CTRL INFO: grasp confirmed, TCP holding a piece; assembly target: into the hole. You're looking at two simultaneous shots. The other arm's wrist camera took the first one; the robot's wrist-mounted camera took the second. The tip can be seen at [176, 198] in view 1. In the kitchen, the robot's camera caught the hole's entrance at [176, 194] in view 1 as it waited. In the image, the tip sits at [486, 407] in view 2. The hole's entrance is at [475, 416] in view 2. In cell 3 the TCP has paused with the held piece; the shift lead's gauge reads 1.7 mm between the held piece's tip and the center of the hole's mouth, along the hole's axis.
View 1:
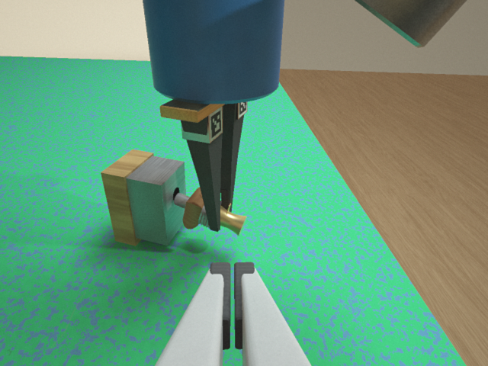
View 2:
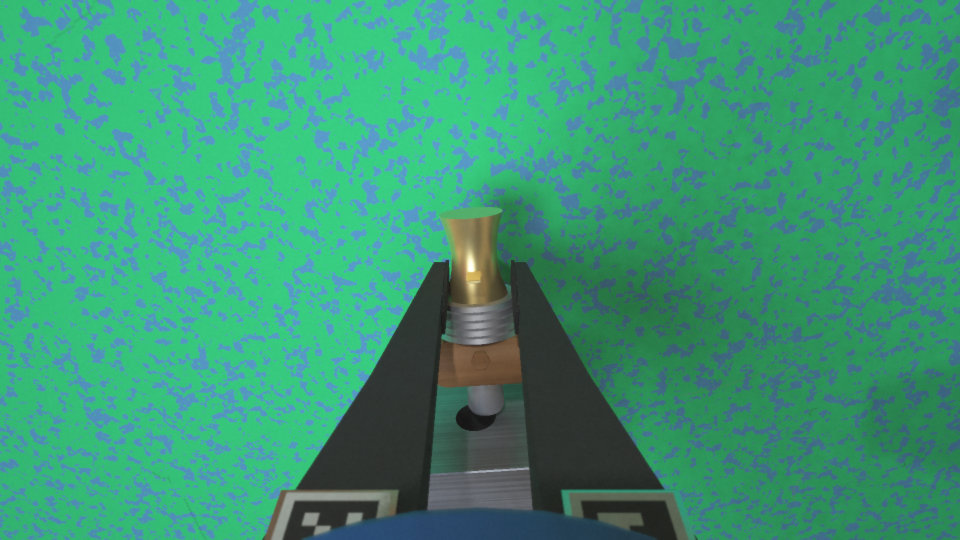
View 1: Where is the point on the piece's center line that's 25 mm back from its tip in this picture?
[206, 211]
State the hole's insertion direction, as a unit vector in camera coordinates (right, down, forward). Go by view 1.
[-0.96, -0.18, 0.21]
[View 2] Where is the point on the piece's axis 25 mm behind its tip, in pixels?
[479, 321]
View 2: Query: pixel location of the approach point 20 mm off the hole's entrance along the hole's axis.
[468, 357]
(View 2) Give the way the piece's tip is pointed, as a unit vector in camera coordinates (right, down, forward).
[0.08, 0.96, 0.27]
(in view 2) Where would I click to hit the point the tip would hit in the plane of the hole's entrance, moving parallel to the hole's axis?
[487, 412]
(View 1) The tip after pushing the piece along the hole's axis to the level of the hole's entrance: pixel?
[174, 197]
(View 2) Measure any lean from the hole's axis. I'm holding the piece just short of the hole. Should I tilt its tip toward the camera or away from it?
Away from the camera.
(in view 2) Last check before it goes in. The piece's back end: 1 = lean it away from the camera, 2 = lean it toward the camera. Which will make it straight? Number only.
2
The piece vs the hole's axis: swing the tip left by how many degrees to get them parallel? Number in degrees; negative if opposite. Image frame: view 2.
-1.8
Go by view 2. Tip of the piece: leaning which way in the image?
Left
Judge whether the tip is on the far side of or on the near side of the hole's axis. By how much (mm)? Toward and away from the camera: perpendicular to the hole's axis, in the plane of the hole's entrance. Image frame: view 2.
1.0 mm to the far side
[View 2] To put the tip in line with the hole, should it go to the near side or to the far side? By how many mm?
1.0 mm to the near side
